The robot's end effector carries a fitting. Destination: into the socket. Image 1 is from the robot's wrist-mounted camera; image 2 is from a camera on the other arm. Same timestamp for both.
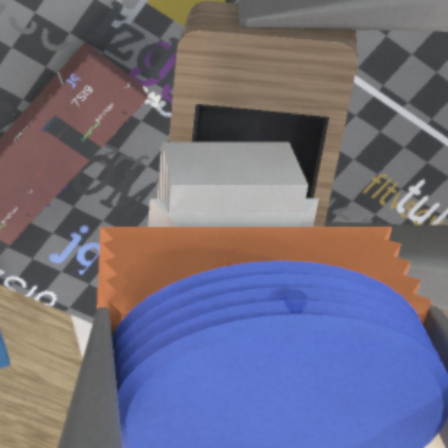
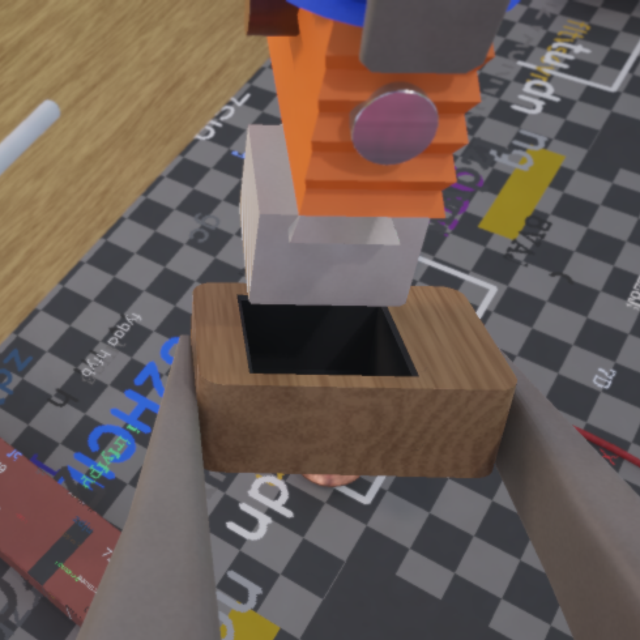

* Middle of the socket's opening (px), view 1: (253, 169)
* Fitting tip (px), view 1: (217, 195)
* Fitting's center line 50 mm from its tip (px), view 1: (255, 326)
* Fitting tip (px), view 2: (316, 258)
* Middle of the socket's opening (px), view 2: (321, 332)
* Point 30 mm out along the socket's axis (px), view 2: (341, 184)
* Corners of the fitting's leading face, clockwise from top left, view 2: (242, 216), (374, 218), (399, 306), (251, 303)
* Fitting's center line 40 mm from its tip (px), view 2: (352, 64)
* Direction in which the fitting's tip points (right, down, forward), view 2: [0.00, 0.71, 0.70]
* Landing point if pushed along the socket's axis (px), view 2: (309, 314)
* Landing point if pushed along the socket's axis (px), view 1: (222, 170)
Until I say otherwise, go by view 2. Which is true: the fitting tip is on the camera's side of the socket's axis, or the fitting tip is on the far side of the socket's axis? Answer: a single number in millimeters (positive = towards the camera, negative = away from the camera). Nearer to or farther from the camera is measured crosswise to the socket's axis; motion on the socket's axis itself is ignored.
-6.7
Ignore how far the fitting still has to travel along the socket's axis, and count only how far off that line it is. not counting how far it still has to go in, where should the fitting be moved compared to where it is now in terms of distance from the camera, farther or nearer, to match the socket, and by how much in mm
nearer, 6.7 mm
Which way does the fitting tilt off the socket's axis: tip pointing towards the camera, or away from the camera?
Away
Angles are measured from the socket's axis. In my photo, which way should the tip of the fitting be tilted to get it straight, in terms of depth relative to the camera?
Toward the camera
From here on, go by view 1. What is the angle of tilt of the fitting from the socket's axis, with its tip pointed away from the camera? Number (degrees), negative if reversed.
0
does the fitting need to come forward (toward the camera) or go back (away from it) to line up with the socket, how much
forward, 1.4 mm
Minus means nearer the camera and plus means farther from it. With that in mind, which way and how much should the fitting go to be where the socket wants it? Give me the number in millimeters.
-1.4 mm
